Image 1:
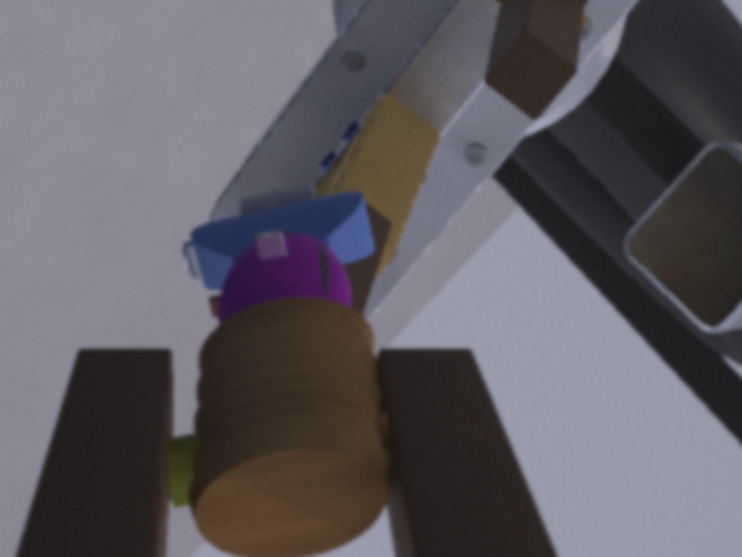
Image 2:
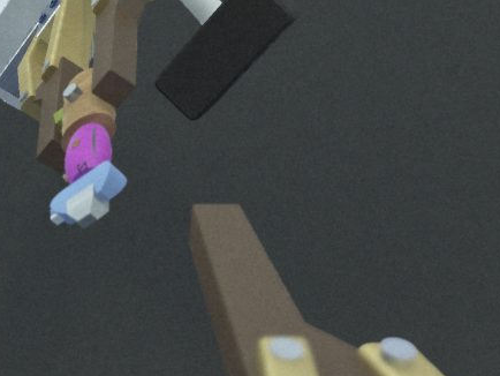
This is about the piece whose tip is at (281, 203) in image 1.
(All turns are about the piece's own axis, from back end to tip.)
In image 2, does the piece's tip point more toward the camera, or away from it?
Toward
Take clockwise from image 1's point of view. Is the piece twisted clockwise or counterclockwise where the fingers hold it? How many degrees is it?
Counterclockwise, 14°
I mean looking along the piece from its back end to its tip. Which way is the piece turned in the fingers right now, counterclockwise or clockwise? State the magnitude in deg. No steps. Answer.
Counterclockwise, 14°
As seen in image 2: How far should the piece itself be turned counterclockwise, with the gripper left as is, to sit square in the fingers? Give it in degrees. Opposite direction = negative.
14
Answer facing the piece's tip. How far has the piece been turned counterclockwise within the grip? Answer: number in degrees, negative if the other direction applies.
-14
